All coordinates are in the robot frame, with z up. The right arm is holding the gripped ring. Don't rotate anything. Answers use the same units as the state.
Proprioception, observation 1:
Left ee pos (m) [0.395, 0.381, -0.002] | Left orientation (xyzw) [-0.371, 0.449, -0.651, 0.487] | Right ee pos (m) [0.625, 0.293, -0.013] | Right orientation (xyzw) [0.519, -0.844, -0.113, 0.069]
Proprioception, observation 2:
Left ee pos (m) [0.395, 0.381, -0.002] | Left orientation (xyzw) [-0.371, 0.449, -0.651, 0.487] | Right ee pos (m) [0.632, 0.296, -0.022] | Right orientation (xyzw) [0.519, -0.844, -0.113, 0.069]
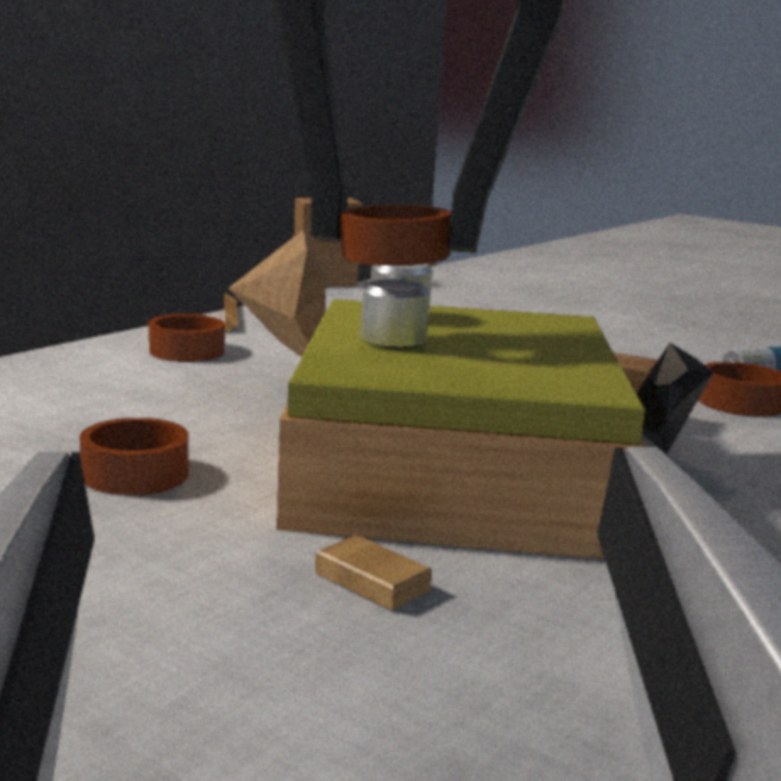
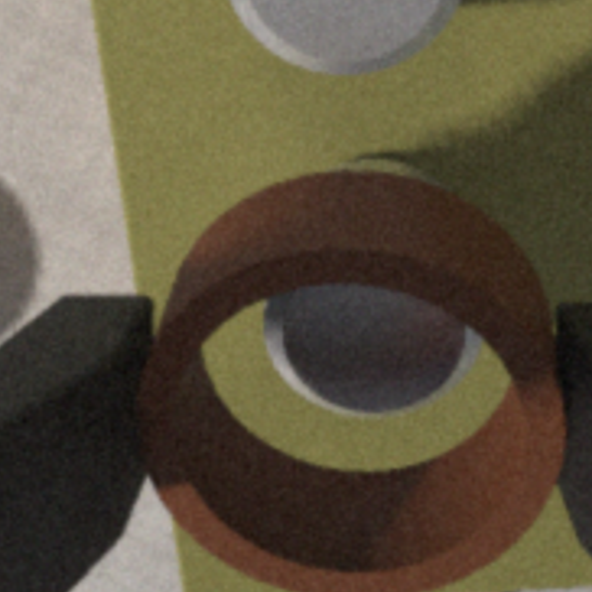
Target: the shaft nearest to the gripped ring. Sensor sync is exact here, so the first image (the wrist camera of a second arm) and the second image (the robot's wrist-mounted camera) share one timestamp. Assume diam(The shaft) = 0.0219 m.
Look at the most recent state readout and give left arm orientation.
[-0.371, 0.449, -0.651, 0.487]

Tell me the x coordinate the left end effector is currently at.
0.395 m

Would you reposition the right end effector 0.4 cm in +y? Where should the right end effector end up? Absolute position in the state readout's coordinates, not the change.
[0.632, 0.300, -0.022]
